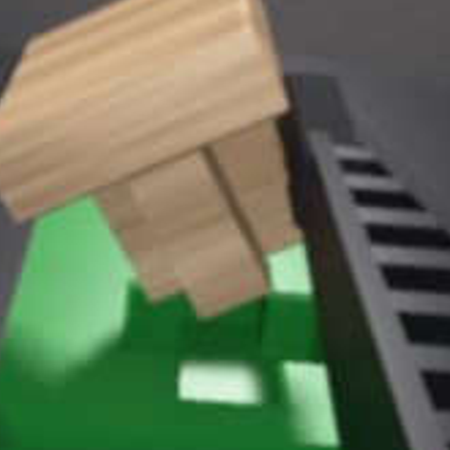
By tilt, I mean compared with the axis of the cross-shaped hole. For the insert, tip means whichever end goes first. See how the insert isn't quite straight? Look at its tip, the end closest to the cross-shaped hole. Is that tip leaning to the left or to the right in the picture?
Right
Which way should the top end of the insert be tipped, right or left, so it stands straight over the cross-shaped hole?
It should be tipped right.
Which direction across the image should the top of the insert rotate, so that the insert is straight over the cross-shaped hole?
Right
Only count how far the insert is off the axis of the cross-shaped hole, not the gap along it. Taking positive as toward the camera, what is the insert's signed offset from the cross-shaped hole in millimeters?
-1 mm
